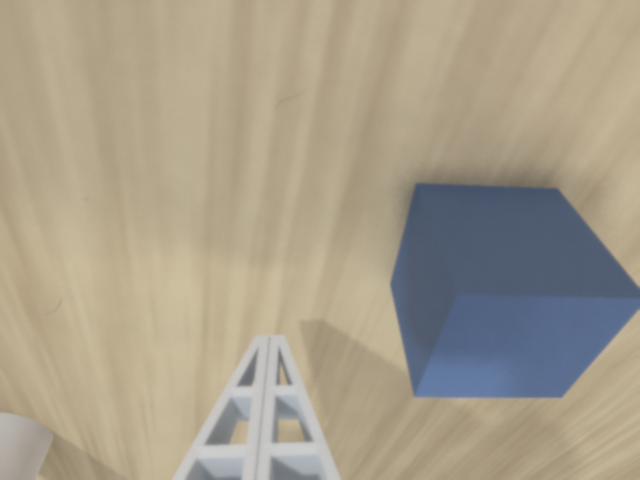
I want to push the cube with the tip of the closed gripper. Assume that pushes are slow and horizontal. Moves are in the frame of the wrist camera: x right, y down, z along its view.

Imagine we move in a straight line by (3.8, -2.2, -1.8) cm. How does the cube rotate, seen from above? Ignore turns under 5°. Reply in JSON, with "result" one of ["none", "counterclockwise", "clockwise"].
{"result": "clockwise"}

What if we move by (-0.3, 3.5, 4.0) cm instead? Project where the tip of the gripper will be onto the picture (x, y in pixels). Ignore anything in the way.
(276, 416)

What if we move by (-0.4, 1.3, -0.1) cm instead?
(253, 397)

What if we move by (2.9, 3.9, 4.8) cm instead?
(370, 417)

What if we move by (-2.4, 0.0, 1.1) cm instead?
(185, 331)

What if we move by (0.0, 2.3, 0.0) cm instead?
(270, 438)
